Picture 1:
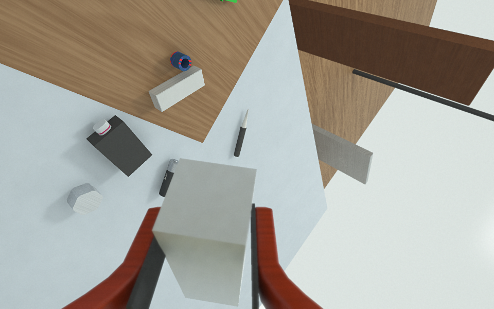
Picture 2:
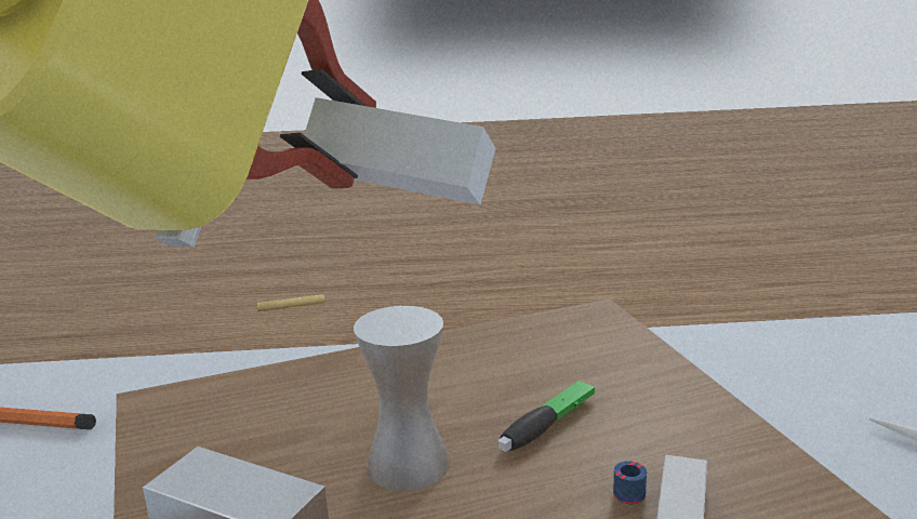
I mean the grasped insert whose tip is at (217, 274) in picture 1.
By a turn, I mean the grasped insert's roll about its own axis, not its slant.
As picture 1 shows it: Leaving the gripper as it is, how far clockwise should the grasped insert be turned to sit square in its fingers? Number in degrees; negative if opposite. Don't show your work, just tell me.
-8
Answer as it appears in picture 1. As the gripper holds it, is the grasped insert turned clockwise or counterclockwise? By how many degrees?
clockwise, 8°
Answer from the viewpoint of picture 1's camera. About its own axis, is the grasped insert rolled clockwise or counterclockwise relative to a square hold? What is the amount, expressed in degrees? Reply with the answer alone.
clockwise, 8°
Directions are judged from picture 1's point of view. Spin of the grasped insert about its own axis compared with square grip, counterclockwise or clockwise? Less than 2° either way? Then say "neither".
clockwise
